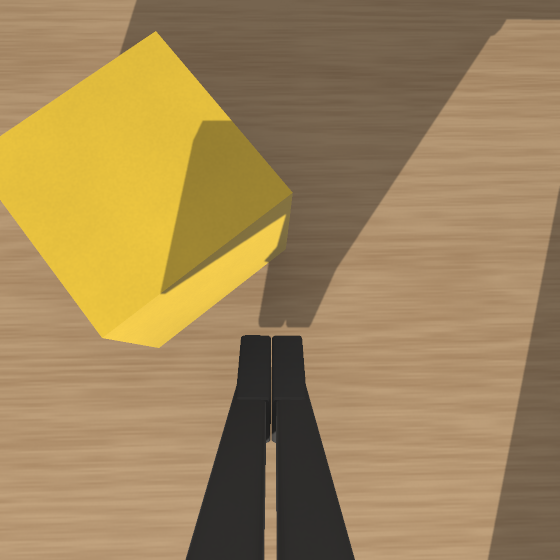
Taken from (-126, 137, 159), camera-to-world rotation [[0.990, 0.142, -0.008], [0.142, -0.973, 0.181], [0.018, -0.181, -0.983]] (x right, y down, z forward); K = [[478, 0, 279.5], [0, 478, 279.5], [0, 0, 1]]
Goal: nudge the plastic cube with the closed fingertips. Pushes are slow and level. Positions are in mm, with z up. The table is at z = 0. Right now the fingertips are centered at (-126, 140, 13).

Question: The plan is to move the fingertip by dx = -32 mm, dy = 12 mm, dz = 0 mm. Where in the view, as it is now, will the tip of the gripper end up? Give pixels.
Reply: (175, 301)

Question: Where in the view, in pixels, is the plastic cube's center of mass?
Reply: (157, 212)

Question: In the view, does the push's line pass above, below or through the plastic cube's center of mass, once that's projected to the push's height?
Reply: Below it

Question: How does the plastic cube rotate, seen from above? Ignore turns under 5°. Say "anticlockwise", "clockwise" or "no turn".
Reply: clockwise
